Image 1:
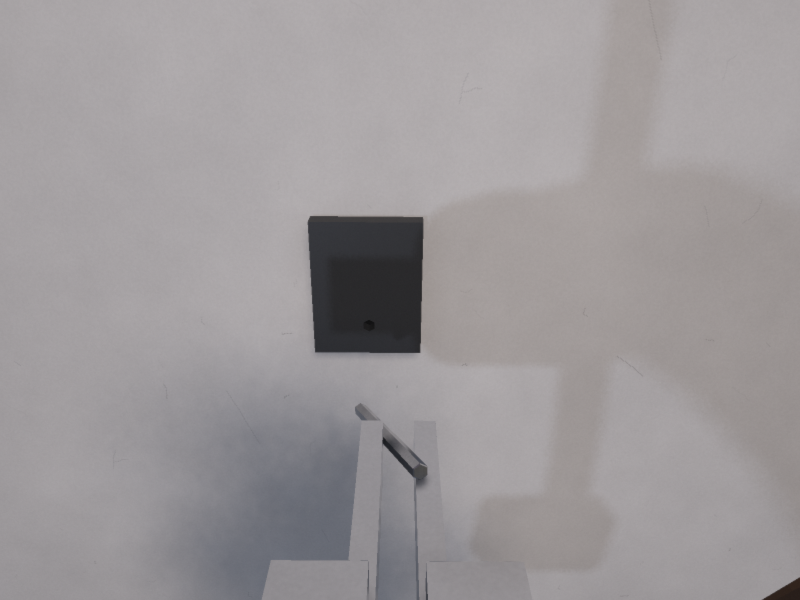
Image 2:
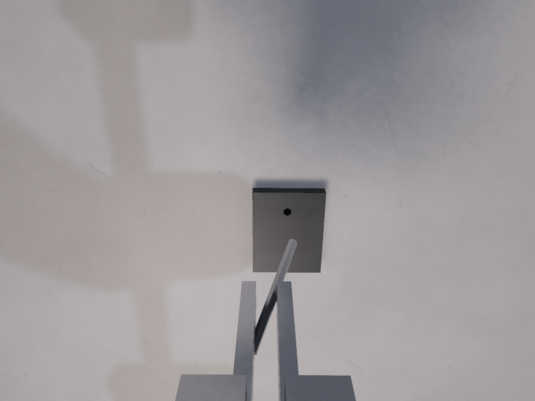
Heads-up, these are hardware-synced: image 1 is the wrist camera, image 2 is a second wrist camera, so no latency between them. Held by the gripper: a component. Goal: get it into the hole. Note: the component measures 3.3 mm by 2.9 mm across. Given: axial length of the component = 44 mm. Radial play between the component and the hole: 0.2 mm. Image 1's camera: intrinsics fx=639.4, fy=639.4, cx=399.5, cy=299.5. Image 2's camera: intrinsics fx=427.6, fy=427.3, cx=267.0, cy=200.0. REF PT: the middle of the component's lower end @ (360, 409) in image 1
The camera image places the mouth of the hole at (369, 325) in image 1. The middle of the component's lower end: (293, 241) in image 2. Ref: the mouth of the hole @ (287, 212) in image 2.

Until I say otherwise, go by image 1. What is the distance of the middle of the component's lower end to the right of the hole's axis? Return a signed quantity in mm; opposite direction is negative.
0
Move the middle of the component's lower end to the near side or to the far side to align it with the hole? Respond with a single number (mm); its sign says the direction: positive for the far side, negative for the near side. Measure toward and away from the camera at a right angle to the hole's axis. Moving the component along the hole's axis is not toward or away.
-6
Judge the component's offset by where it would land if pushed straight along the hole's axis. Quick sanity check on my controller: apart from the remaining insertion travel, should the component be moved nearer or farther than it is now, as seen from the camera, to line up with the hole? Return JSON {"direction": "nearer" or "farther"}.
{"direction": "nearer"}
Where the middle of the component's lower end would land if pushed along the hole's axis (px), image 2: (289, 200)
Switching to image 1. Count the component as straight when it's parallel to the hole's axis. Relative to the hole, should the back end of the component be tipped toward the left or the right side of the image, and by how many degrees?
Toward the left side, 16 degrees
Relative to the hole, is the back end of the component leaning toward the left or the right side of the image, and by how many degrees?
Toward the right side, 16 degrees
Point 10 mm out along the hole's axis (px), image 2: (288, 222)
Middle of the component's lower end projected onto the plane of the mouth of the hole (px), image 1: (367, 342)
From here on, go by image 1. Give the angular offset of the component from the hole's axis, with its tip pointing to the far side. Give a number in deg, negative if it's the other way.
21
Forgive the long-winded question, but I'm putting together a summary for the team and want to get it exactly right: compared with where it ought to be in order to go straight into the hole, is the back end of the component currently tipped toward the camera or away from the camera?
Toward
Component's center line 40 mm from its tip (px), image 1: (413, 464)
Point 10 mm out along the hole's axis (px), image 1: (367, 342)
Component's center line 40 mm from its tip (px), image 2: (256, 339)
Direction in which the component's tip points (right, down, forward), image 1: [-0.31, -0.10, 0.95]
